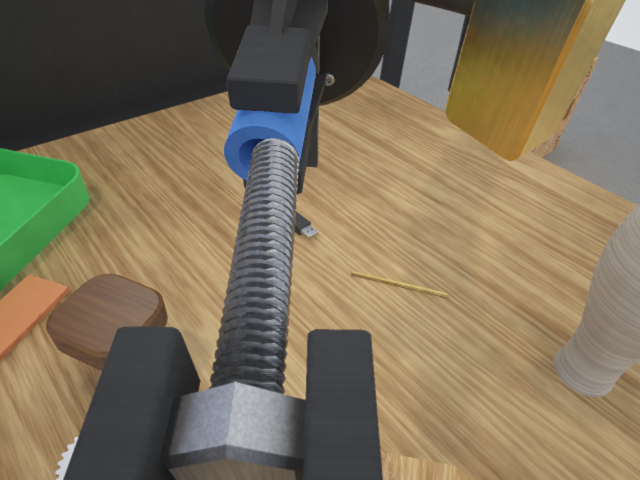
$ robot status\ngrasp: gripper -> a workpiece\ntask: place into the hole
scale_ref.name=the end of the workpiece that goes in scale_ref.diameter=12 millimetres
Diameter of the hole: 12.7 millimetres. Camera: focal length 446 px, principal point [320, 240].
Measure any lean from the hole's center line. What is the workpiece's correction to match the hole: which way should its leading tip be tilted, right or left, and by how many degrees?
Right, 4 degrees
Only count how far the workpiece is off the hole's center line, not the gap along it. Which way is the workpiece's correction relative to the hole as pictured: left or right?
Left
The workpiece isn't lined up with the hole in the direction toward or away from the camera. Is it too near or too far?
Too near
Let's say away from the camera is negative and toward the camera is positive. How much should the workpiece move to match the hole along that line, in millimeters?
-8.2 mm
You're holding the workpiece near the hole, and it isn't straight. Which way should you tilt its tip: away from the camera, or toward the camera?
toward
